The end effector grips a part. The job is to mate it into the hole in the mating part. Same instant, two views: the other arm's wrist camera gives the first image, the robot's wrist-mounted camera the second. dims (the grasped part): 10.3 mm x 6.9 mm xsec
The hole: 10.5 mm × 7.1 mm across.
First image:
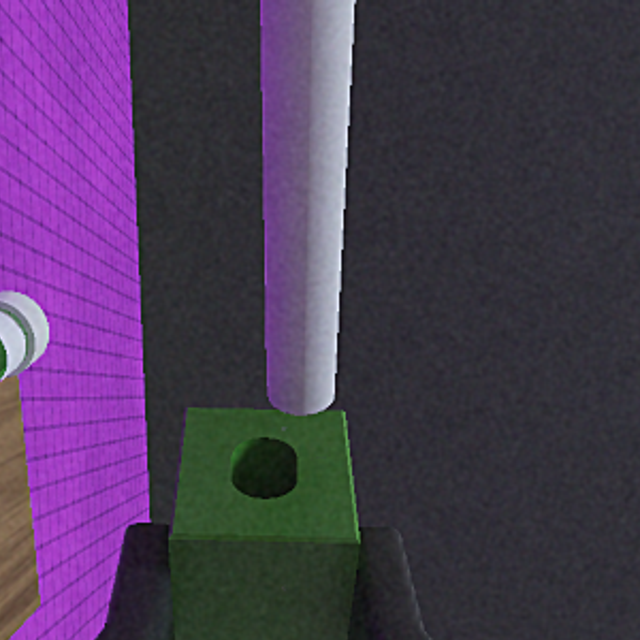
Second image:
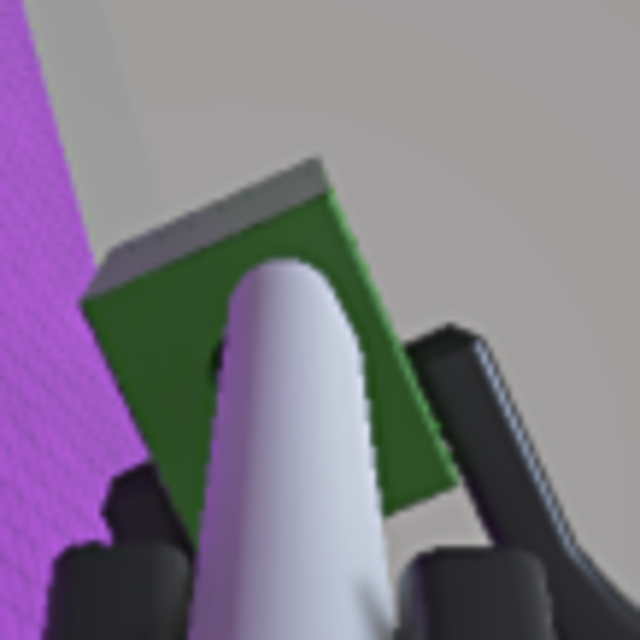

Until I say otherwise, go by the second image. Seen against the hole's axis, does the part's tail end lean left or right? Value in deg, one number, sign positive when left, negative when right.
1
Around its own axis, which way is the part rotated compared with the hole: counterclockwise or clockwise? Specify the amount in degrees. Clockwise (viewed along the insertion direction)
counterclockwise, 2°
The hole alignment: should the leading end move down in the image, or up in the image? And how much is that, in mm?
down, 5.2 mm
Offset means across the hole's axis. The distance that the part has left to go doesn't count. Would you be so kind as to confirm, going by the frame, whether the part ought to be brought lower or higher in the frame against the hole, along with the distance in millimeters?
Lower, 5.2 mm
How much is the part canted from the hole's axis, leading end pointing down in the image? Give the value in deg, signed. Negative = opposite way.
-4
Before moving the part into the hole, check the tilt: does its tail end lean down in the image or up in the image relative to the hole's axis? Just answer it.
down
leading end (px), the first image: (299, 389)
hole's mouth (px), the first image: (264, 466)
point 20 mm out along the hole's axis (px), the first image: (270, 296)
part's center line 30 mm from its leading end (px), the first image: (304, 90)
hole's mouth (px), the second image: (270, 396)
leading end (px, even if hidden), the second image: (294, 334)
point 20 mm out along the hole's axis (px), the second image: (272, 450)
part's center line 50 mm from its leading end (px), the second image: (296, 568)
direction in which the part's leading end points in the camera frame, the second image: [0.02, -0.27, 0.96]
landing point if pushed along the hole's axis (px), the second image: (293, 319)
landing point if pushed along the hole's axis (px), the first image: (296, 443)
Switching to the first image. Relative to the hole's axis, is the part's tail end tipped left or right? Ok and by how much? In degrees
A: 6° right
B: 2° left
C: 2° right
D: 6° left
B
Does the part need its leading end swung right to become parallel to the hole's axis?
no
